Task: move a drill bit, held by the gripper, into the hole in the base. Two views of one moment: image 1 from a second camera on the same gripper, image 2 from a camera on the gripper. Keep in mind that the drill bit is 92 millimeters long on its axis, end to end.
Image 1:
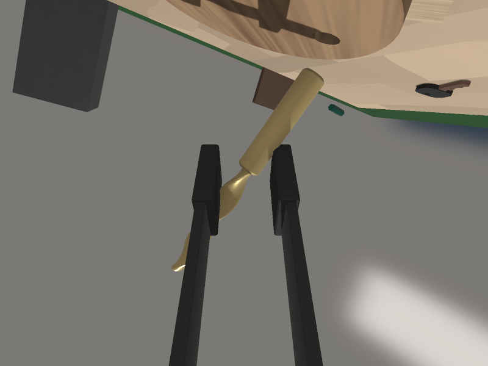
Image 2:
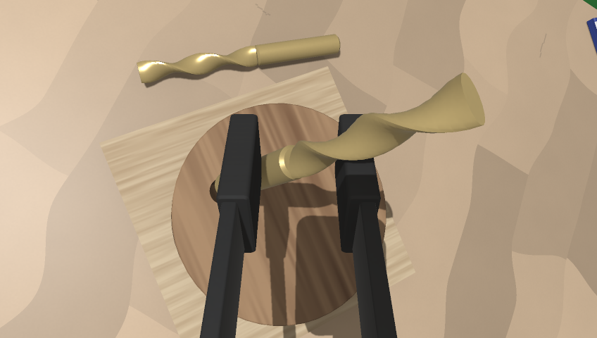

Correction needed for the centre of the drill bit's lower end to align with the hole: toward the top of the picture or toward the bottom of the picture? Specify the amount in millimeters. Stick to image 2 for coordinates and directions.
0.5 mm down
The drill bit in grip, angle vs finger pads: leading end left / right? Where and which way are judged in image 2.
left
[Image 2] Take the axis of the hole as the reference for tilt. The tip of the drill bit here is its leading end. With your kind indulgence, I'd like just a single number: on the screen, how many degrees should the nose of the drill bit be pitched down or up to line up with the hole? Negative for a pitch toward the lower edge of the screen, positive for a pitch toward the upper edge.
+3.7°
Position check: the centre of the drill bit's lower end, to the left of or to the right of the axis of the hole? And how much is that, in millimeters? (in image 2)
0.4 mm left
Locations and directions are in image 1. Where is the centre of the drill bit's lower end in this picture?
(314, 74)
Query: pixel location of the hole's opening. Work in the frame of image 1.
(325, 38)
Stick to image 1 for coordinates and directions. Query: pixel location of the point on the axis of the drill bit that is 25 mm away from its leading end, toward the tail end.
(272, 134)
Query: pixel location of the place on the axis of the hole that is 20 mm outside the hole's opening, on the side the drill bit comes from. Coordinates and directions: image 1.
(306, 97)
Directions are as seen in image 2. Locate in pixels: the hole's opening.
(223, 190)
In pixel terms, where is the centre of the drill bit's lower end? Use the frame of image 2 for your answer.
(226, 185)
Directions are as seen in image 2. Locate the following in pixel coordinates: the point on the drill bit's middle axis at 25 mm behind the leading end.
(264, 172)
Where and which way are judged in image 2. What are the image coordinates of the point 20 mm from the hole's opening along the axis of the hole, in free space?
(230, 185)
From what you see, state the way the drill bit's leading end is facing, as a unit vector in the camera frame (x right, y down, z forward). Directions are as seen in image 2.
[-0.57, 0.18, 0.80]
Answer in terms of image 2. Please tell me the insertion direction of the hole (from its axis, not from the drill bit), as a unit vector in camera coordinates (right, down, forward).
[-0.29, 0.14, 0.95]
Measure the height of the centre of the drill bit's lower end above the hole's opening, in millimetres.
11.9
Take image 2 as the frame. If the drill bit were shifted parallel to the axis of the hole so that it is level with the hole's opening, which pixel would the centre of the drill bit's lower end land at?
(222, 189)
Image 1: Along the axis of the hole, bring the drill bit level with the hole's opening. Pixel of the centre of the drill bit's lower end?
(326, 39)
